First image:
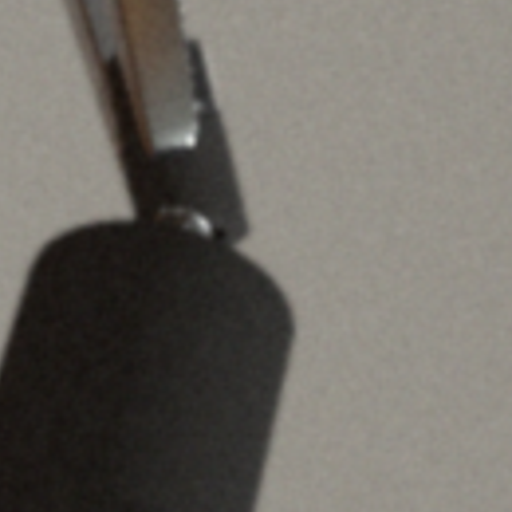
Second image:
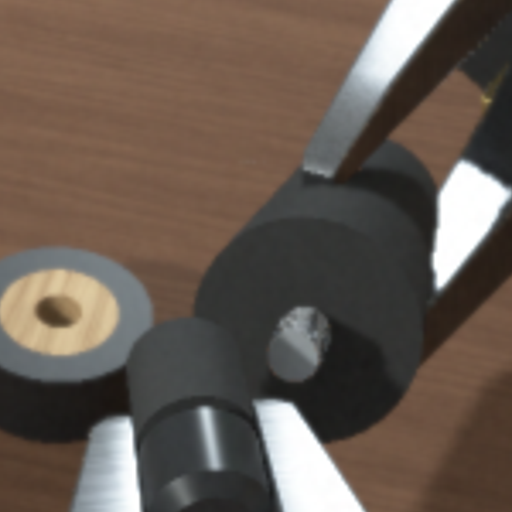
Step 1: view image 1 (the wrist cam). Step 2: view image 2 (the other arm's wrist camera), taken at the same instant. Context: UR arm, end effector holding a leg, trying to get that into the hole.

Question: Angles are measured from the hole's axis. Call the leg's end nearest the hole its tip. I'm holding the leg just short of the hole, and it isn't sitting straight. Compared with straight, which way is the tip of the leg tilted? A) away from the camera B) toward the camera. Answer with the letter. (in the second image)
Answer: B
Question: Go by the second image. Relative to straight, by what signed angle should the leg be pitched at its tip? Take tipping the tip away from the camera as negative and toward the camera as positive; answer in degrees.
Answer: -28°
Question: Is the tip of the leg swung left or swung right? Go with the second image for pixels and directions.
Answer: It's swung left.
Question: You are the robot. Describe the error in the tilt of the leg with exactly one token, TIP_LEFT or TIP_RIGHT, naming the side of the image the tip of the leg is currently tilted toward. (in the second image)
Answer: TIP_LEFT
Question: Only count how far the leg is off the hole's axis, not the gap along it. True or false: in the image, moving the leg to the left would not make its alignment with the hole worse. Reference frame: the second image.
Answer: True
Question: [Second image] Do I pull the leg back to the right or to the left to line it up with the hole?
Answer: left
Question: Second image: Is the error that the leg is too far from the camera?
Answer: Yes
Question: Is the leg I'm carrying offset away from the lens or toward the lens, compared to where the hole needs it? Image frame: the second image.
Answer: It's offset away from the lens.
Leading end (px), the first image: [182, 226]
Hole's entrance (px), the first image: [195, 240]
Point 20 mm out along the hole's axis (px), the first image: [235, 413]
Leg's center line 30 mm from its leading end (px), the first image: [116, 467]
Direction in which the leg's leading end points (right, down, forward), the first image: [0.26, -0.75, 0.61]
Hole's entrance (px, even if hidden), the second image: [183, 362]
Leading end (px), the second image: [292, 357]
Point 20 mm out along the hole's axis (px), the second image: [163, 250]
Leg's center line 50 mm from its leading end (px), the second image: [339, 260]
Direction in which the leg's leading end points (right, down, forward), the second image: [-0.20, 0.09, -0.97]
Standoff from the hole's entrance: 3.0 mm
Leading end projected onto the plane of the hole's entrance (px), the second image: [297, 374]
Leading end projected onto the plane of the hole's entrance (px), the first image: [176, 200]
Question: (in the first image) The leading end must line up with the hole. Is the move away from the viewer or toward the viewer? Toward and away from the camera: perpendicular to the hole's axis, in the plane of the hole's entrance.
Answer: Away
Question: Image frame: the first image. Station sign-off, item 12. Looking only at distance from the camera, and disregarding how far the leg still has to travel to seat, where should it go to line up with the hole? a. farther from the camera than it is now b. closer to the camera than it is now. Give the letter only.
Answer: a
